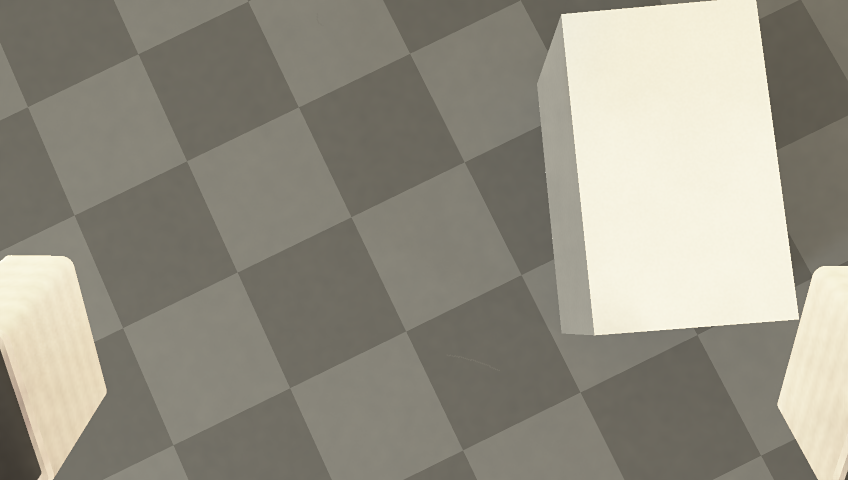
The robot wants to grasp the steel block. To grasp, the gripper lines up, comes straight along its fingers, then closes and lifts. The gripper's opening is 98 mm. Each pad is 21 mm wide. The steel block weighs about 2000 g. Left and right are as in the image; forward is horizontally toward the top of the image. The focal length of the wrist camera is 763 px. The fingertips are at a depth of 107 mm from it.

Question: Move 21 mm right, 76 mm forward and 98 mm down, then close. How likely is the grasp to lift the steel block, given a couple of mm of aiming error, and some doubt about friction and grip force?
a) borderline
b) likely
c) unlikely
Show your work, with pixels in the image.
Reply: Open fingertips: (344, 54) and (698, 55)
Their height above the table: 49 mm
Way in: a finger hits the steel block at (718, 118).
Answer: c

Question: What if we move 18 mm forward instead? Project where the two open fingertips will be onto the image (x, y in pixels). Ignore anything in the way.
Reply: (98, 204) and (785, 211)
